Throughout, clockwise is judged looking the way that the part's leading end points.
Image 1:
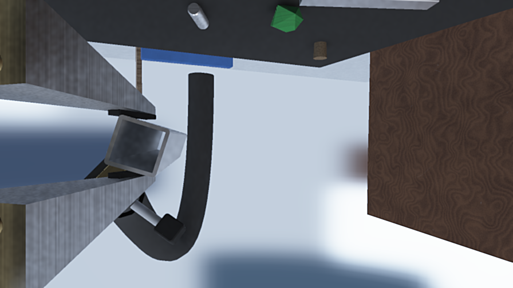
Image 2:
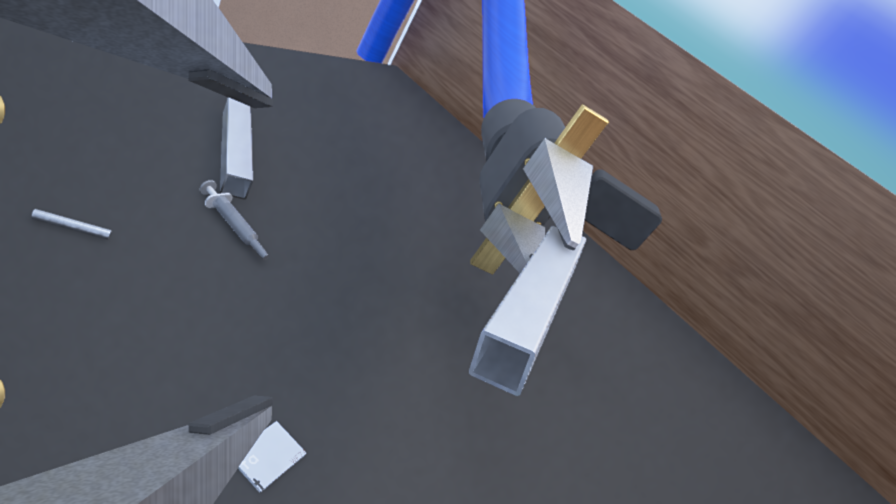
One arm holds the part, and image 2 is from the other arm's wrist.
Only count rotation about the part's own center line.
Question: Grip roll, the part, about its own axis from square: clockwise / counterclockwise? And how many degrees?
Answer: Clockwise, 18°
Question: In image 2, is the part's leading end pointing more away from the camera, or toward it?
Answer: Toward
